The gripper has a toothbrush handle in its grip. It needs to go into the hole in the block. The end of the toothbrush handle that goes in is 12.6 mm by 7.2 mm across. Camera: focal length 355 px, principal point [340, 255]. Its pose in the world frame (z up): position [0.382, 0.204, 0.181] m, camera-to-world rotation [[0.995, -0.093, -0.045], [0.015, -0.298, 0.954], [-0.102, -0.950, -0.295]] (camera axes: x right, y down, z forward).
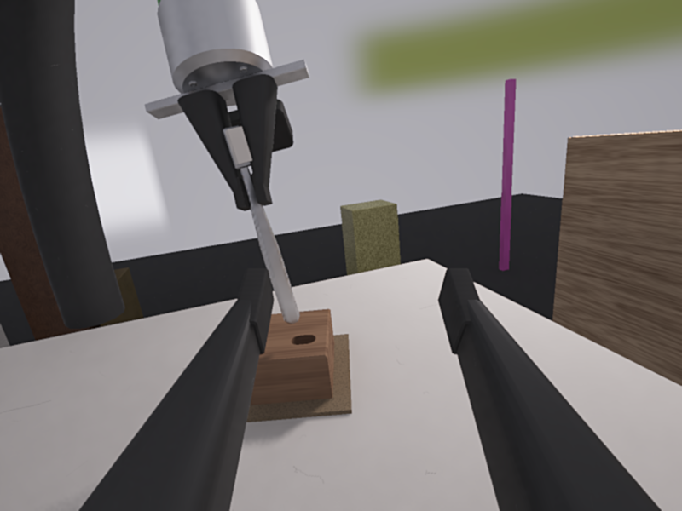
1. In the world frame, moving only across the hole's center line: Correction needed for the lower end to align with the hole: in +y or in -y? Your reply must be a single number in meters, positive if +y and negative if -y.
0.0046

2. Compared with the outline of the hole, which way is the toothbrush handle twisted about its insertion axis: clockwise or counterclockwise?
It's twisted counterclockwise.

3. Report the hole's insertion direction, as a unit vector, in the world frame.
[0.00, 0.00, -1.00]

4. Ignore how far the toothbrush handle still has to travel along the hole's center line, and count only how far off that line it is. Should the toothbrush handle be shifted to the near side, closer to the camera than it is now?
No

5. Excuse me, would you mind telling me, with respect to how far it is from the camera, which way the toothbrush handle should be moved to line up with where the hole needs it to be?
Farther from the camera

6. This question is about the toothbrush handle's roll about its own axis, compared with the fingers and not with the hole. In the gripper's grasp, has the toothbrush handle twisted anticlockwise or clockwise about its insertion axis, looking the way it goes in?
Anticlockwise

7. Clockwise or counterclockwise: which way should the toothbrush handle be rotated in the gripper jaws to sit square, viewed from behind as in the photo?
Clockwise

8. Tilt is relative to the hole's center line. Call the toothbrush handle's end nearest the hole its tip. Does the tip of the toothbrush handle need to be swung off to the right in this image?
No.

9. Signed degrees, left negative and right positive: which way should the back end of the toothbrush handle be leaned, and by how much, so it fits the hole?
+8°

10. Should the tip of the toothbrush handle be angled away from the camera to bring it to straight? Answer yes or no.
yes

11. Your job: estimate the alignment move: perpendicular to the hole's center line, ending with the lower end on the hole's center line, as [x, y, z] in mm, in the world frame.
[4.7, 4.6, 0.0]

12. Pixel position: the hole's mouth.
[303, 339]

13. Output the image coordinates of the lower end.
[293, 322]

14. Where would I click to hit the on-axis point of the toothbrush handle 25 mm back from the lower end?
[283, 292]

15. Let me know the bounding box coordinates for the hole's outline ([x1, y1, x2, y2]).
[291, 334, 315, 344]

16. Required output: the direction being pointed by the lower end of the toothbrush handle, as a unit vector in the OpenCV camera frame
[0.24, 0.93, 0.29]

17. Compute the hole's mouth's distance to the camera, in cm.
28.7 cm

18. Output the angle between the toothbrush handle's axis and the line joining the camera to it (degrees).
65

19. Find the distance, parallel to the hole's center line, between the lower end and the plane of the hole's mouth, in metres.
0.0180 m

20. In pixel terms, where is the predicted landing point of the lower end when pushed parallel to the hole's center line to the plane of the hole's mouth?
[296, 343]

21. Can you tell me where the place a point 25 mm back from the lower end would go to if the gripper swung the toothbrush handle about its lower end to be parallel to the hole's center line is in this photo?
[288, 291]

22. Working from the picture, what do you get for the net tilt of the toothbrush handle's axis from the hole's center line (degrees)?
8
